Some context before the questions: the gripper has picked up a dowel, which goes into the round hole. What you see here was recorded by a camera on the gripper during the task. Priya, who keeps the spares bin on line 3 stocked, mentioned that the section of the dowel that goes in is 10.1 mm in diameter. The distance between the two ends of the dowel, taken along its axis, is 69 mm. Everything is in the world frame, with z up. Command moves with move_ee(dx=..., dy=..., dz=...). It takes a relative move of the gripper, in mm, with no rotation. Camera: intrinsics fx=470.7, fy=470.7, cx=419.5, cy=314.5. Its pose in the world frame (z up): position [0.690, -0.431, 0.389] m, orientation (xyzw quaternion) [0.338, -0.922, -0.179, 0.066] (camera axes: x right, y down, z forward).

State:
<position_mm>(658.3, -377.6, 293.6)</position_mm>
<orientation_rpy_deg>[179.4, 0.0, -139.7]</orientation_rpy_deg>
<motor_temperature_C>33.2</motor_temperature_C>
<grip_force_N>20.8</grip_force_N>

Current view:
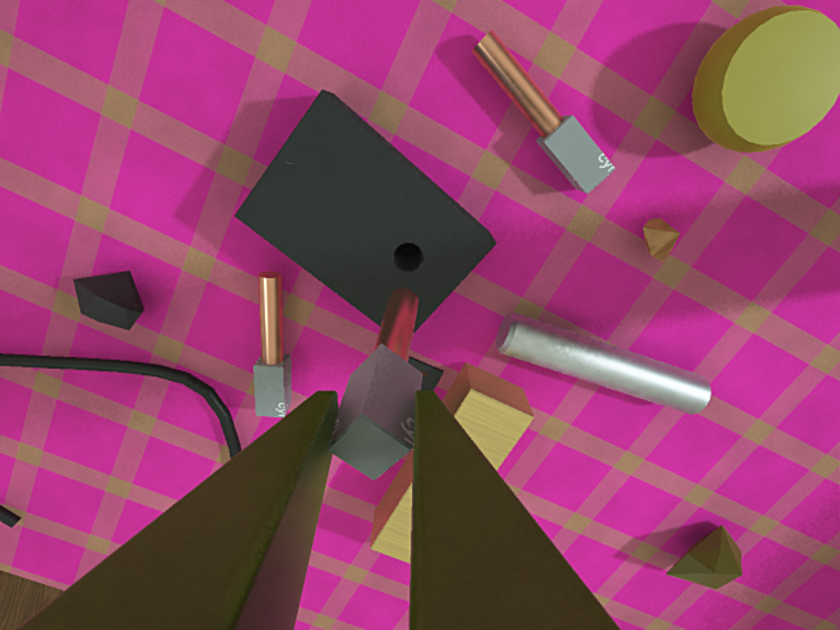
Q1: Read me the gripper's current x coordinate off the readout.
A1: 658.3
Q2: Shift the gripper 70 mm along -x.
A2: move_ee(dx=-70.0, dy=0.0, dz=0.0)
